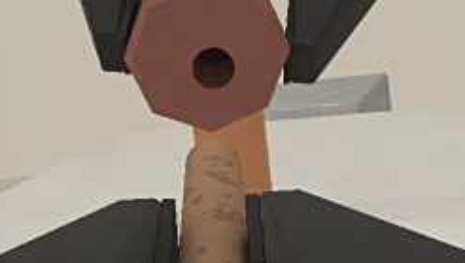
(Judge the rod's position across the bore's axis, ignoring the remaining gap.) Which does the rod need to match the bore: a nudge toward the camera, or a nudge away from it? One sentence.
It needs a nudge away from the camera.
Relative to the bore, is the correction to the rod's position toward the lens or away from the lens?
Away from the lens
